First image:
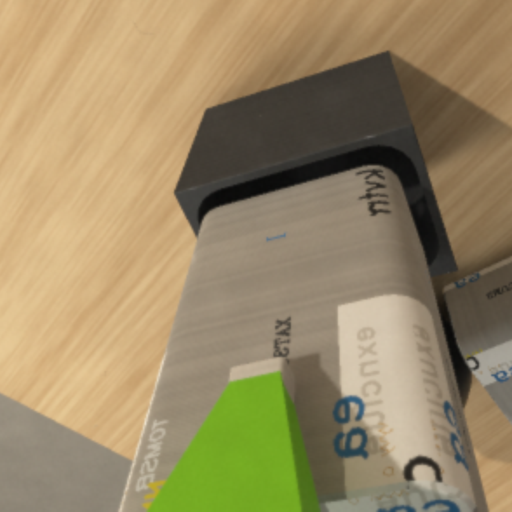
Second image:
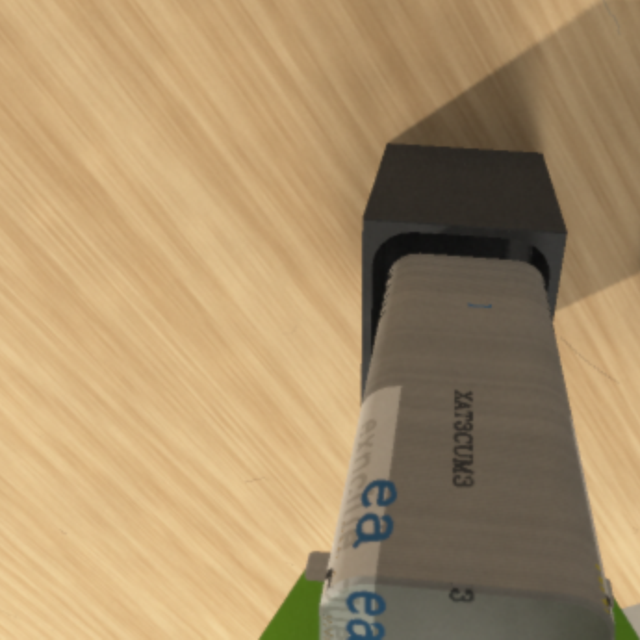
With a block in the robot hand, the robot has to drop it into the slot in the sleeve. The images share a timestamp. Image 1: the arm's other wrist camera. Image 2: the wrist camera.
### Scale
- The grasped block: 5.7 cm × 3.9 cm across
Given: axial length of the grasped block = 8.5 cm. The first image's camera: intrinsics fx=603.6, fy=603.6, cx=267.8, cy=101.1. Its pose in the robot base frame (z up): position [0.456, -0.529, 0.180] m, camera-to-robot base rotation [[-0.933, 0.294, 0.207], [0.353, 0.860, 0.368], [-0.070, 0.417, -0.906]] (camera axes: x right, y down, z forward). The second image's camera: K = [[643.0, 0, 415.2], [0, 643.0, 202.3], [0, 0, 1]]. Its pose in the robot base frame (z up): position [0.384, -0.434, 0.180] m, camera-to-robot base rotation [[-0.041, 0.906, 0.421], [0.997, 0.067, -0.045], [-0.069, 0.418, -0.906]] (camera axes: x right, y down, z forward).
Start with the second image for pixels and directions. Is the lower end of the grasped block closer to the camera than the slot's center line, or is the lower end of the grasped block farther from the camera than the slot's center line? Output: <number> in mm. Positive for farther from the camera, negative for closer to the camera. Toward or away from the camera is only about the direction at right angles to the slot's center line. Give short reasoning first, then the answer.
The second image: leading end at (460,349), slot at (454,339)
The first image: leading end at (312,241), slot at (317,233)
Let g be the gap along the axis, d the offset away from the second image's camera, and s the offset to the right in the second image
s ≈ 1.4 mm
In the second image it looks 2.4 mm out along the axis: 0.6 g + 0.8 d - 0.01 s = 2.4
In the first image it looks -1.5 mm across the axis (right is positive): -0.93 d + 0.37 s = -1.5
Solving: g = 1.1 mm, d = 2.2 mm
Answer: 2.2

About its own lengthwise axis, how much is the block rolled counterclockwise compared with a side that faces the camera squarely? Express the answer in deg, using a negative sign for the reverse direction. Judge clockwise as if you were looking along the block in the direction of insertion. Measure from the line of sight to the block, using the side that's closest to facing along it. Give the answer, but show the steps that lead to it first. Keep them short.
Across its leading end, its midline runs from (389,344) to (531,355)
Square to the camera, that would run from (389,347) to (532,351)
So it's rolled about 3° clockwise
Answer: -3

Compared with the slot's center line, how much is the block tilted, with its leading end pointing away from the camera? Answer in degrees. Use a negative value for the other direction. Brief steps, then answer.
If it were straight, the block would be seen about 38° from end-on
It's seen about 38° from end-on
Its back end leans 38 - 38 = 0°
Answer: 0
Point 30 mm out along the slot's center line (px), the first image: (318,310)
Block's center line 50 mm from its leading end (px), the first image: (311,393)
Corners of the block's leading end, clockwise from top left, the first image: (196,214), (390,159), (427,269), (245,312)
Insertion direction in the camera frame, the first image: [0.07, -0.42, 0.91]
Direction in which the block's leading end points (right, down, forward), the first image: [0.07, -0.42, 0.91]
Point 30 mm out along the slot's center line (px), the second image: (452,422)
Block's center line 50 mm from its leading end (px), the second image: (457,511)
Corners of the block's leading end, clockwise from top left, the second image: (391,252), (545,263), (520,434), (386,423)
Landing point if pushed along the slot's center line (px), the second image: (460,346)
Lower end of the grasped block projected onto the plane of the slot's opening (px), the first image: (312,239)
